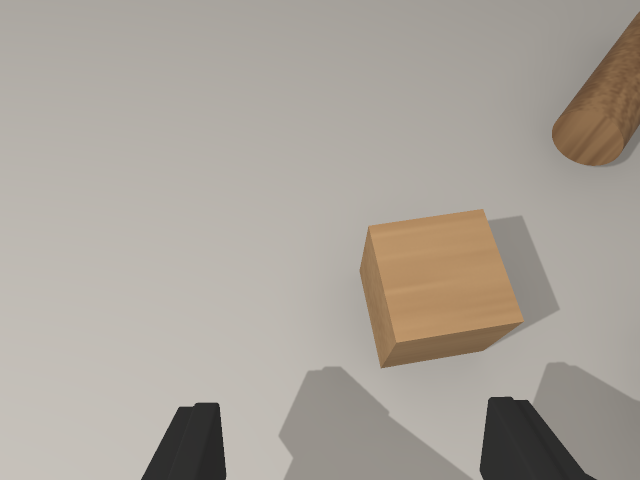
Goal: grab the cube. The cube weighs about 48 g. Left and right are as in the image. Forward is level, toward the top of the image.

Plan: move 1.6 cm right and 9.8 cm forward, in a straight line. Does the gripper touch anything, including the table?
Yes

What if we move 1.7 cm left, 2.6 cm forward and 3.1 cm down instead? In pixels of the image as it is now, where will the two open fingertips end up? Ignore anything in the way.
(198, 367) and (400, 363)
